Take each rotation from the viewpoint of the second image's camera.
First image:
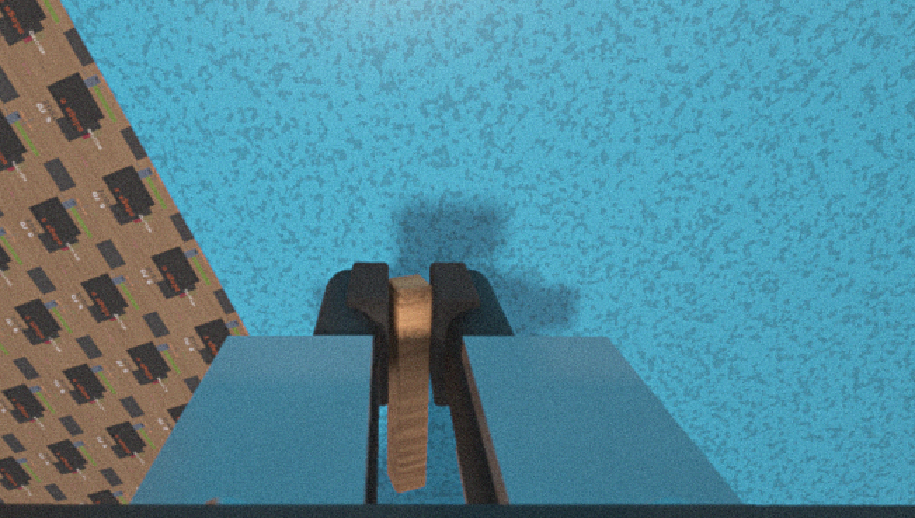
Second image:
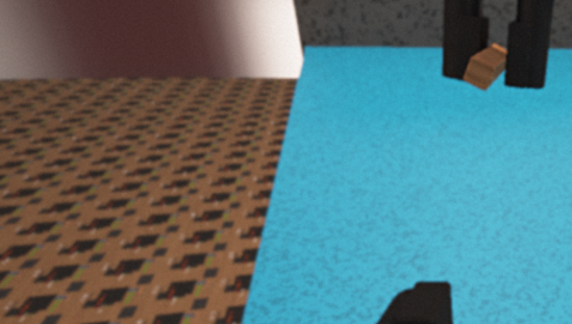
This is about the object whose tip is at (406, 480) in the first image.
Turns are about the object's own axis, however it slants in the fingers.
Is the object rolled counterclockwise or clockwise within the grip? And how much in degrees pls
clockwise, 19°
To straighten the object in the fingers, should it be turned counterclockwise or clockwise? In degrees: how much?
counterclockwise, 19°
